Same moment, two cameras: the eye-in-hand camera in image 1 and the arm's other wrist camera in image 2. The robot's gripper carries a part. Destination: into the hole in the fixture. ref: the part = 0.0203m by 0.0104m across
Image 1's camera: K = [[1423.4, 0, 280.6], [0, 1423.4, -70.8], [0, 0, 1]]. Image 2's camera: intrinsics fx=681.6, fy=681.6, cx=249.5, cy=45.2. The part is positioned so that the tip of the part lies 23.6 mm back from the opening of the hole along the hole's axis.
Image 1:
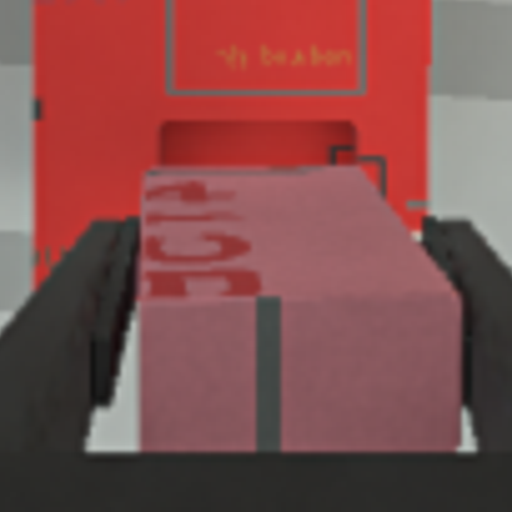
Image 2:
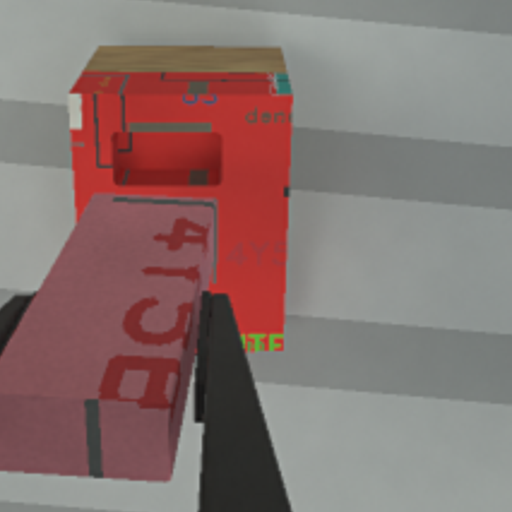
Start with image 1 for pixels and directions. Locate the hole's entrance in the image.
(257, 174)
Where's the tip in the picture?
(253, 223)
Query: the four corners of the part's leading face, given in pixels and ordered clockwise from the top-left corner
(142, 168), (362, 165), (362, 276), (142, 281)
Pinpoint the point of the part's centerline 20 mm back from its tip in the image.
(271, 280)
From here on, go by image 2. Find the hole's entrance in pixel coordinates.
(167, 159)
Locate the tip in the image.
(154, 223)
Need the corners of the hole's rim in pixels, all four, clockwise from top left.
(110, 131), (222, 132), (222, 186), (113, 186)
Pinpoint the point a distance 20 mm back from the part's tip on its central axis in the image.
(126, 300)
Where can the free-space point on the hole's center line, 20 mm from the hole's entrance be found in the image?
(156, 211)
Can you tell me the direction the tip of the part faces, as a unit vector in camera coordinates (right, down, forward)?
[0.06, -0.28, 0.96]
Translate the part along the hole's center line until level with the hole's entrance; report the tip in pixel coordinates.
(167, 159)
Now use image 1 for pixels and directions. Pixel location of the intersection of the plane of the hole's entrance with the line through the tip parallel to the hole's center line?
(257, 174)
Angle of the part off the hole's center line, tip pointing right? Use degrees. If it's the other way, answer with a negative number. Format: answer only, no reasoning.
-5
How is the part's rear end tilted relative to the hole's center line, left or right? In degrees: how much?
5 degrees right
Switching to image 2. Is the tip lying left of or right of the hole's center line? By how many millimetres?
0.0 mm
